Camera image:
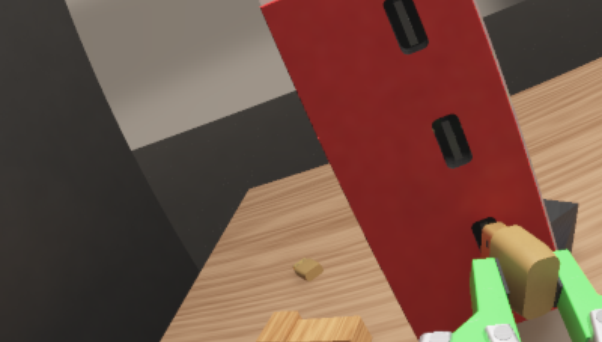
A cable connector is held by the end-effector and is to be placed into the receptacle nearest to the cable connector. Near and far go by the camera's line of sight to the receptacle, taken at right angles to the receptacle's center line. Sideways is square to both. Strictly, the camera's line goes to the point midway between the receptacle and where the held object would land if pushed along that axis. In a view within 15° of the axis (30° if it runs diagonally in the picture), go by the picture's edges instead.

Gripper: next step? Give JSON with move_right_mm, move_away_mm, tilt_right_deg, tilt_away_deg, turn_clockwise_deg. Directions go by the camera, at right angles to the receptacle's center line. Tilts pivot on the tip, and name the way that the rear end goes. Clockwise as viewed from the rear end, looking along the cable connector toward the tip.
{"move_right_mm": 0.0, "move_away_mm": 0.2, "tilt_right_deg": -18, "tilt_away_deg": 0, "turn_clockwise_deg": -22}

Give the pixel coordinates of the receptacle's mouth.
(489, 239)

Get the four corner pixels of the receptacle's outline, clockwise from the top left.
(469, 224), (494, 214), (508, 254), (484, 263)

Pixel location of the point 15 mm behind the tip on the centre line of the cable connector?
(515, 266)

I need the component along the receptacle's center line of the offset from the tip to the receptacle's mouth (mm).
4

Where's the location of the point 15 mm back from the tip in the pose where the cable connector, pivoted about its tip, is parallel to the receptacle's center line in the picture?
(500, 273)

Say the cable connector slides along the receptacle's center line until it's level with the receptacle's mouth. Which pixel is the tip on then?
(489, 239)

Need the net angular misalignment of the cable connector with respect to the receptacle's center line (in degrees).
18
